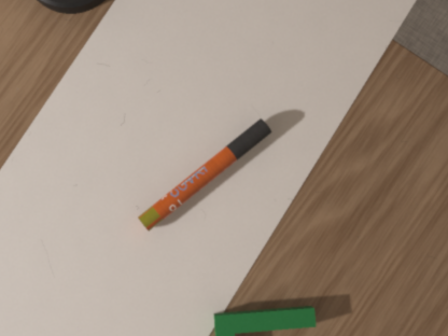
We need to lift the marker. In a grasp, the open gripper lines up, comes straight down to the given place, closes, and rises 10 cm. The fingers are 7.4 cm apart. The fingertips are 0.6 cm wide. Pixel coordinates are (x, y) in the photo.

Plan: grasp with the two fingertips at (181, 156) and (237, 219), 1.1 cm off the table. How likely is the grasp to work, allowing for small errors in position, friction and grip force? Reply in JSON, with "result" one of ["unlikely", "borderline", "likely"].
{"result": "borderline"}
